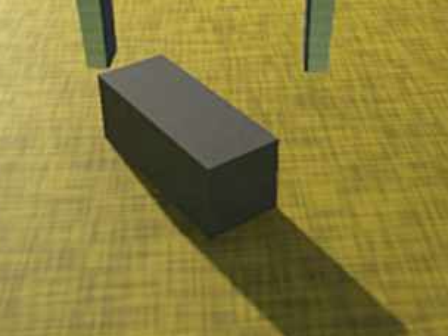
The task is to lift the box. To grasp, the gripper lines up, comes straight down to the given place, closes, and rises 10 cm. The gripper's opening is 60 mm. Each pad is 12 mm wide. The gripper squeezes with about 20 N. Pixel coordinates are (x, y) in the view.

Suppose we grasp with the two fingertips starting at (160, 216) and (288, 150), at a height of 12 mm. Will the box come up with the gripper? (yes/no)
yes
